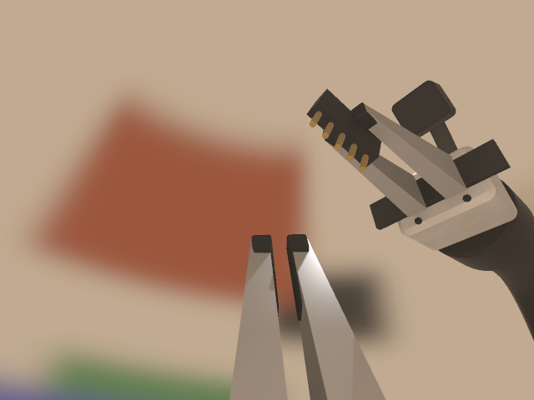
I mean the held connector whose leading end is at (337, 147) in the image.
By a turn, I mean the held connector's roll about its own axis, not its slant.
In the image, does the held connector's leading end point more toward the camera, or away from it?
Toward
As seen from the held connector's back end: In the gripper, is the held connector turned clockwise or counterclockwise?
Clockwise
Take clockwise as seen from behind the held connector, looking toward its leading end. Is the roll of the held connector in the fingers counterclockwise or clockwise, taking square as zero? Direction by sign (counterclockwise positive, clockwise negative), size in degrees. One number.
-8.3
